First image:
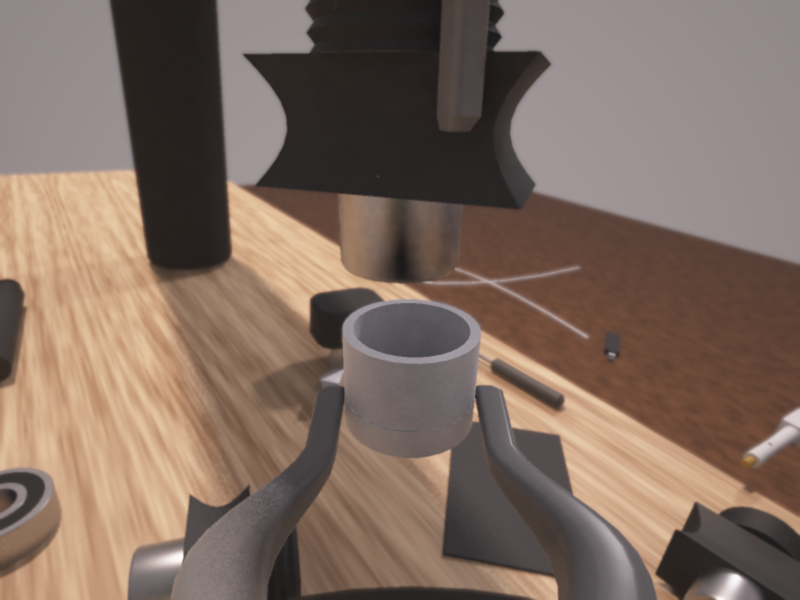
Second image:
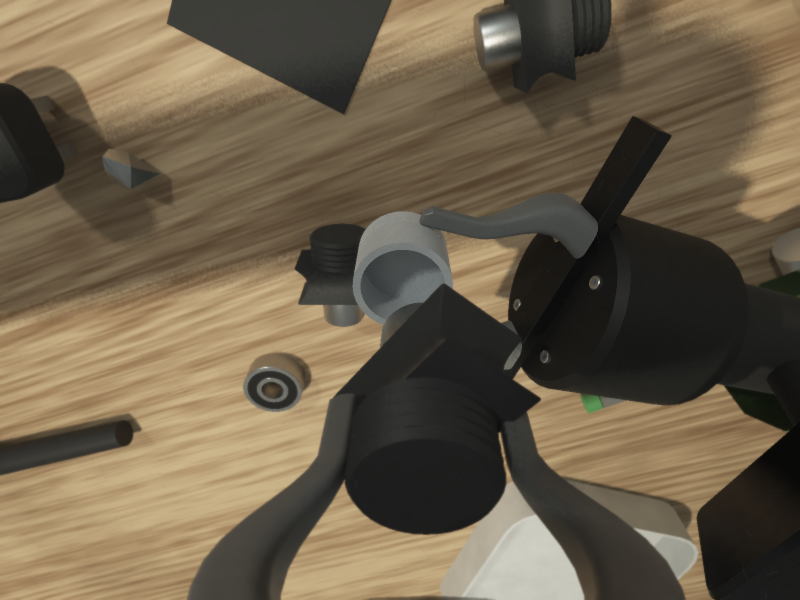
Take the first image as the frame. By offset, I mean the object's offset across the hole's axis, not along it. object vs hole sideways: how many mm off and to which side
2.9 mm, left

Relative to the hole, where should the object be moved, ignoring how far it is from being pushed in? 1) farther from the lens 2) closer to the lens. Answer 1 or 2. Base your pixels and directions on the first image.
1
